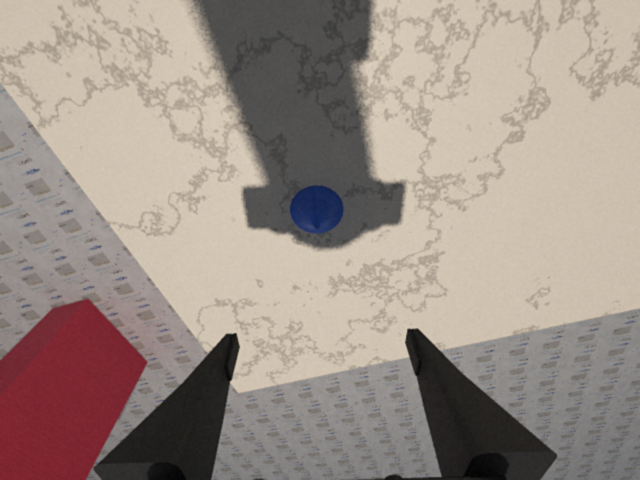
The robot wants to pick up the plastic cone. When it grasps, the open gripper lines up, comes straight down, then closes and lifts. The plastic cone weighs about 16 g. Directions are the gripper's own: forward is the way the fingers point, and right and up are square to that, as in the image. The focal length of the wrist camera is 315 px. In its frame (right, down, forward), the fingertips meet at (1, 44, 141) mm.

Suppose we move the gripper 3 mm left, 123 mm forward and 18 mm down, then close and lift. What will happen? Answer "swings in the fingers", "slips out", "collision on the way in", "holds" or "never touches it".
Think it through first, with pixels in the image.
Open fingertips: (269, 234) and (361, 231)
Their height above the table: 24 mm
Way in: clear.
The fingers overlap it by 2 mm from their tips.
They meet a corner or a slope.
That's too steep for friction to hold.
Answer: slips out

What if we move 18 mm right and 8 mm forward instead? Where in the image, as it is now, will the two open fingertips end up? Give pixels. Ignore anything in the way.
(280, 324) and (440, 320)

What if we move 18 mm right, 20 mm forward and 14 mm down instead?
(285, 327) and (428, 323)

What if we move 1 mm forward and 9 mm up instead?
(236, 323) and (407, 318)

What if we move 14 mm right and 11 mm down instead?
(272, 355) and (432, 351)
